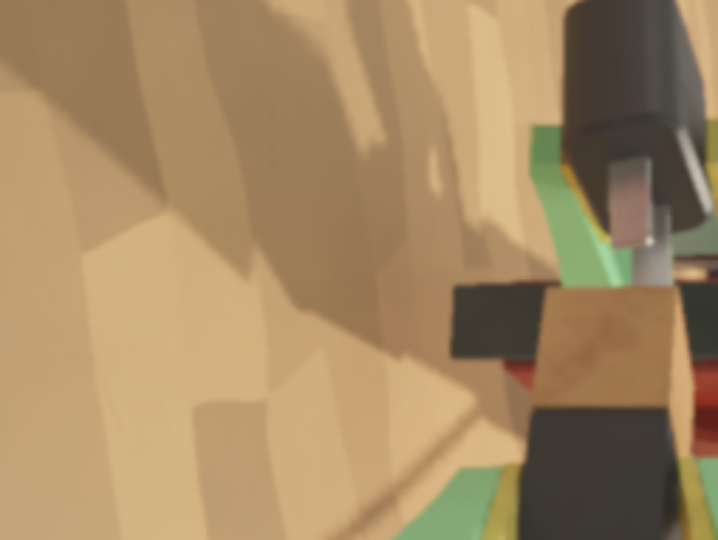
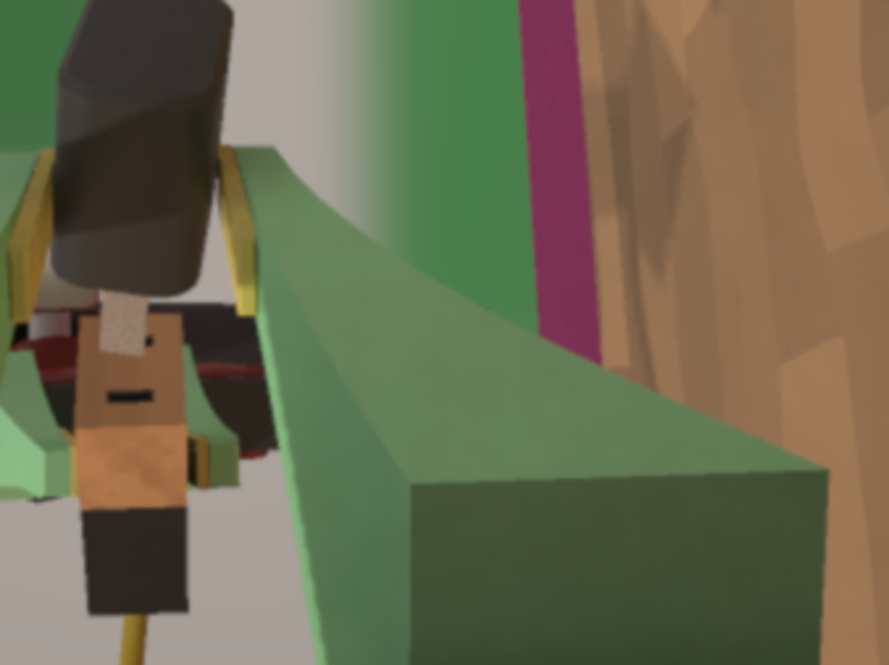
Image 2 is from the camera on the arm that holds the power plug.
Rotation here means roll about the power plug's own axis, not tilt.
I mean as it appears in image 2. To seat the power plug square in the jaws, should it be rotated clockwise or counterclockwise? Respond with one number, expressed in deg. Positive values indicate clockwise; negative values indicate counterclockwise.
-9
